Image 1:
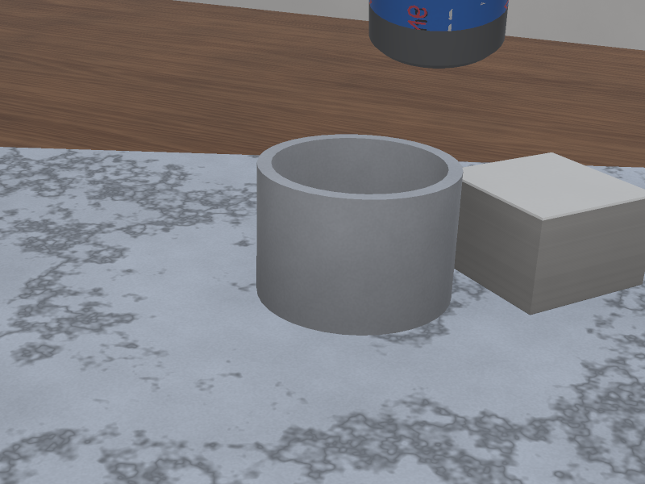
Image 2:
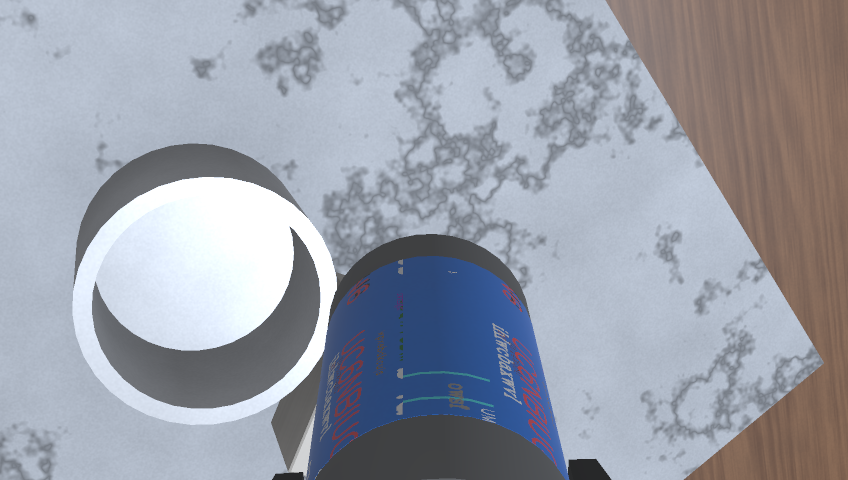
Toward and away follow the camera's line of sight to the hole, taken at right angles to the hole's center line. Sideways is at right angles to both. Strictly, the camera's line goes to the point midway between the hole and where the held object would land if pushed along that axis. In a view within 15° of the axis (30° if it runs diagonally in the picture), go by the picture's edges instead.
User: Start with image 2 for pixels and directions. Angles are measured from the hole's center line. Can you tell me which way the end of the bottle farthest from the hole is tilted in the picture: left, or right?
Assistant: Left
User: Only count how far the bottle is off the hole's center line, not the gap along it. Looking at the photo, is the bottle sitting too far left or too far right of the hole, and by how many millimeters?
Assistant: Too far right, 41.4 mm
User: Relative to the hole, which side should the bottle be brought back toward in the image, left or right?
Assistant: Left
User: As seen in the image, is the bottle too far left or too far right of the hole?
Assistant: Too far right
